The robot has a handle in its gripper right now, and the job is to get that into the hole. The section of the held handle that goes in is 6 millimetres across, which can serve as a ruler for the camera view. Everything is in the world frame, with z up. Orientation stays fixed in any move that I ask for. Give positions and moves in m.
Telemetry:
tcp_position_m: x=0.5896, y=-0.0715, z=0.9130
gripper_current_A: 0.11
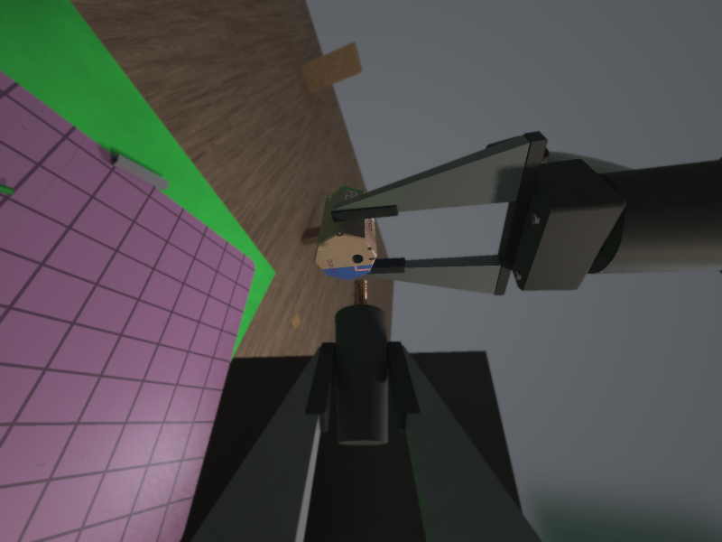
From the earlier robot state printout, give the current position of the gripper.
x=0.5896, y=-0.0715, z=0.9130
